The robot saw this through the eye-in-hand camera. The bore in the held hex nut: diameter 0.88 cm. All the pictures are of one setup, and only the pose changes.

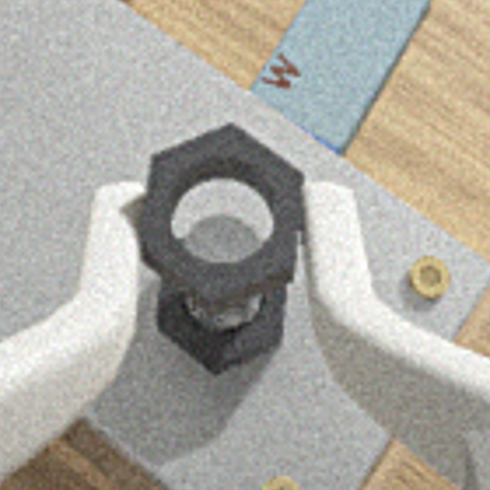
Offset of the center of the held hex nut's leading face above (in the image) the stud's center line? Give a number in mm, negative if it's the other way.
0
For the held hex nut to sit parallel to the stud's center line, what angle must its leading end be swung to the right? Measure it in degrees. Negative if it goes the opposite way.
0
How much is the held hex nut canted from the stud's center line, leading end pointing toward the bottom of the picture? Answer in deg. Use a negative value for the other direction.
0
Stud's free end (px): (222, 254)

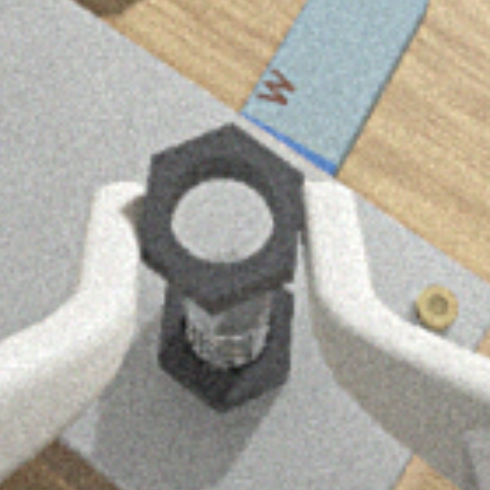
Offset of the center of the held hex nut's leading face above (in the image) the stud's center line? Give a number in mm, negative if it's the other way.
4
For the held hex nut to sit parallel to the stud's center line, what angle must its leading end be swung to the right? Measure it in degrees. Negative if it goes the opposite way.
0
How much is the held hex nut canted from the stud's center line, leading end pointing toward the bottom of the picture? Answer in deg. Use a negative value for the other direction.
0
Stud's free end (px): (226, 294)

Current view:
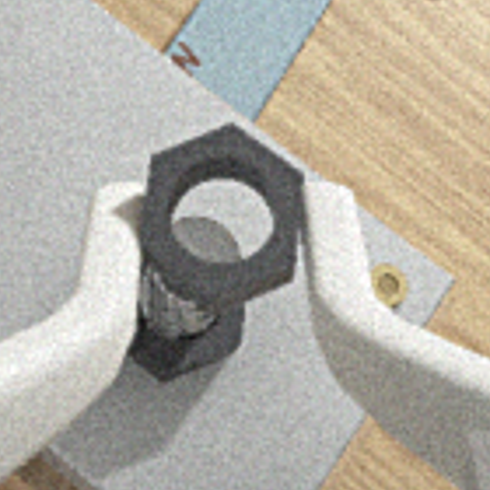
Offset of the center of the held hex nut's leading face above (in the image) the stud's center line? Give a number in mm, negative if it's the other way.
2
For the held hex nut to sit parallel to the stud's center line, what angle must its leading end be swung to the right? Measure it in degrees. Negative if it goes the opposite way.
-8
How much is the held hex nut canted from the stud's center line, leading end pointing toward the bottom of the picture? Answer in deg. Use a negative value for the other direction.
1
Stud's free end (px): (196, 259)

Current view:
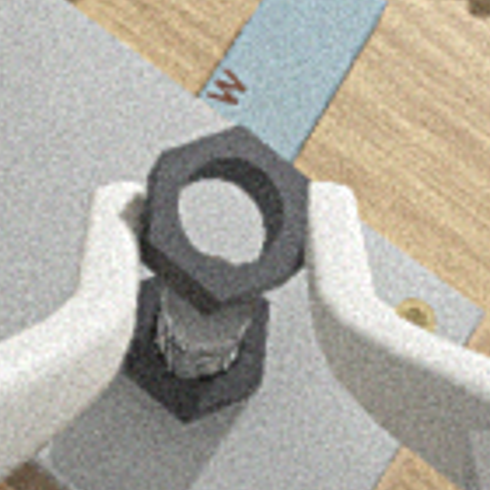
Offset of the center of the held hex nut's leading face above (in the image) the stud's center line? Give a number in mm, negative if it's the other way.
6
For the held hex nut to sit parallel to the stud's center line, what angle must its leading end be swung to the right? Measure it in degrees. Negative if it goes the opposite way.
8
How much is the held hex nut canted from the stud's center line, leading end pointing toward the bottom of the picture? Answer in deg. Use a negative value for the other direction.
0
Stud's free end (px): (208, 300)
